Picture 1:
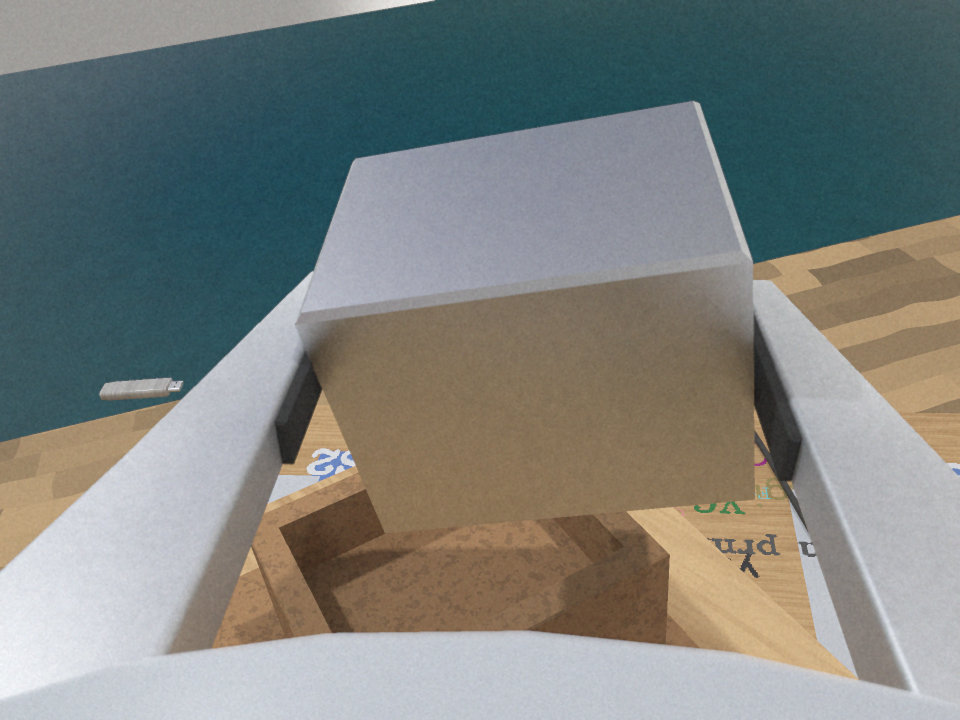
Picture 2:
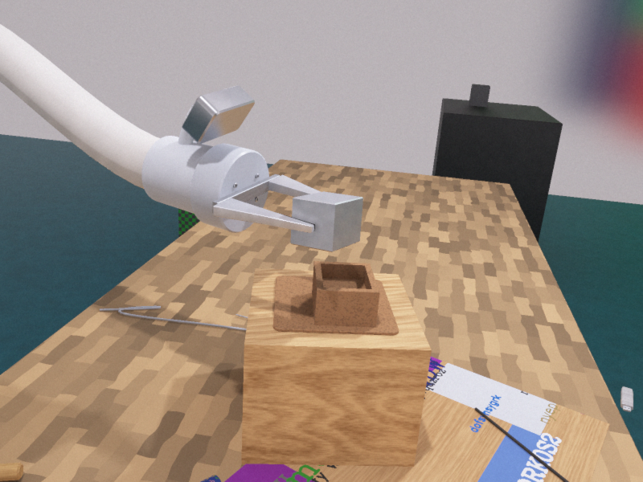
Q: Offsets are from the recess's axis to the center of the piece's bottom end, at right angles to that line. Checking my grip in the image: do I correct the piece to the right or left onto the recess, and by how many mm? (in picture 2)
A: Right, 19.9 mm
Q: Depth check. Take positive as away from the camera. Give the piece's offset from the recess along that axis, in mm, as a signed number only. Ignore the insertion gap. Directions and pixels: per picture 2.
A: -17.7
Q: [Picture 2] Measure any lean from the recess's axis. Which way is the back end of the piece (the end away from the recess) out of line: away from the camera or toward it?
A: Away from the camera
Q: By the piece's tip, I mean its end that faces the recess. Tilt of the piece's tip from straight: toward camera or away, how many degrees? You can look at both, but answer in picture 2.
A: Toward, 7°
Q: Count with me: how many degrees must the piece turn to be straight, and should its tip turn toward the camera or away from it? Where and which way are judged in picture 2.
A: 7 degrees, away from the camera.
